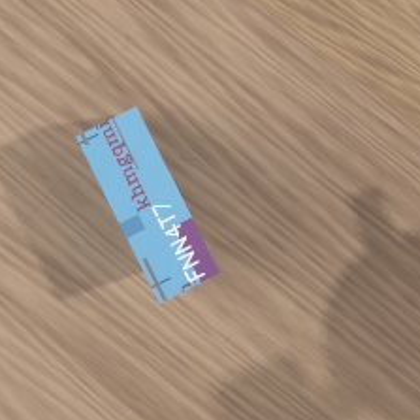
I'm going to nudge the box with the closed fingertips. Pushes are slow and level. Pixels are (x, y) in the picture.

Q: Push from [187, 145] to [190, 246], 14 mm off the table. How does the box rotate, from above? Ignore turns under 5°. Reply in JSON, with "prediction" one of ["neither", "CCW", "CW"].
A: {"prediction": "CW"}
